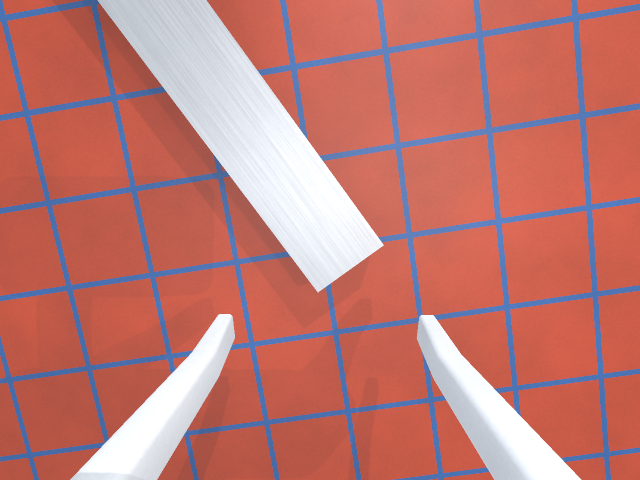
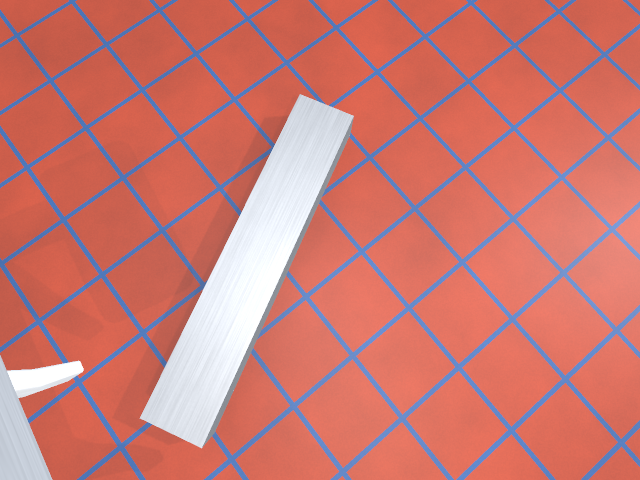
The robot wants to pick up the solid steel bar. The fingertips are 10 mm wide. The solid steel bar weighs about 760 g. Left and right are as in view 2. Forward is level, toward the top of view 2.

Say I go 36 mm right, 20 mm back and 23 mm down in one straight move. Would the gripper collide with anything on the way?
Yes.
